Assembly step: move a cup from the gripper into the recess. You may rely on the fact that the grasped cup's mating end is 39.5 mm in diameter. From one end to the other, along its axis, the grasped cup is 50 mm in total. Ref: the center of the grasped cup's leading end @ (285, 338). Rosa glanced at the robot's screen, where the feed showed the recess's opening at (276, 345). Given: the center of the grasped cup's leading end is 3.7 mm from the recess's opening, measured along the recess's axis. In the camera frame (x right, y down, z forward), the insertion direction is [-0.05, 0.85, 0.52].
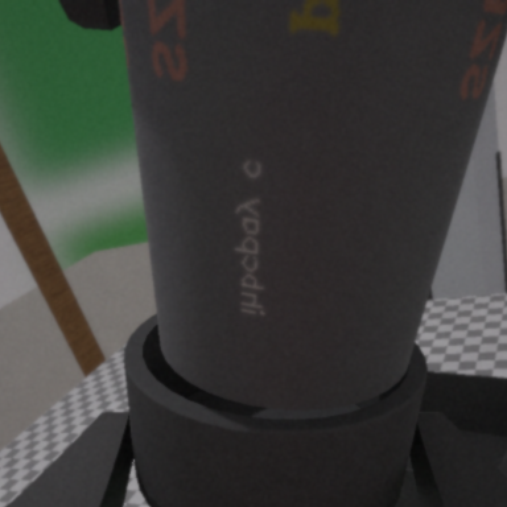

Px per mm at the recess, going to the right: 5.8
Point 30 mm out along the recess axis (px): (287, 158)
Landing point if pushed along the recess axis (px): (283, 359)
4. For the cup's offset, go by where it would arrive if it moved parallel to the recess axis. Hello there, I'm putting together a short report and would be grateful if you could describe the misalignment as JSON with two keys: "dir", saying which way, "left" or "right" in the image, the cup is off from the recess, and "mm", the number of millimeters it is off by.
{"dir": "right", "mm": 1.4}
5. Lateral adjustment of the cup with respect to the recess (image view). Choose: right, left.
Left
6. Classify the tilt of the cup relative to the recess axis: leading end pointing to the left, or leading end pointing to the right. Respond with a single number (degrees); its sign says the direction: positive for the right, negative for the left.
-1
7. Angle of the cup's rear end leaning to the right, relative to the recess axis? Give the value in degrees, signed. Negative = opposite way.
+1
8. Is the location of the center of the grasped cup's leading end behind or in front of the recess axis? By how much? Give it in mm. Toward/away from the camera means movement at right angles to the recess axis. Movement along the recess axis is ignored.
5.0 mm in front
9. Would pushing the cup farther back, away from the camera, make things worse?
No
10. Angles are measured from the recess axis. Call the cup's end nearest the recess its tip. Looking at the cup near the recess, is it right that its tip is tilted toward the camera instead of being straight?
No
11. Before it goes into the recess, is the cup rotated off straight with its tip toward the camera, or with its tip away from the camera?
It's rotated with its tip away from the camera.
